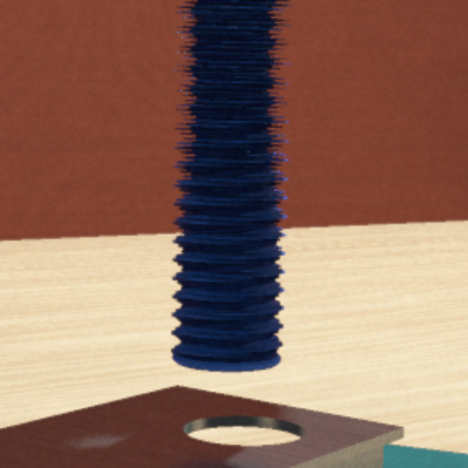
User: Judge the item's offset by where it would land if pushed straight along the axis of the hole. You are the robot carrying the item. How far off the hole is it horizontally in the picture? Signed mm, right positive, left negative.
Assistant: -3.4 mm
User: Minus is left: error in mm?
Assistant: -3.4 mm
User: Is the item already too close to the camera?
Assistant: No
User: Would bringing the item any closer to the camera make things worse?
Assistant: No
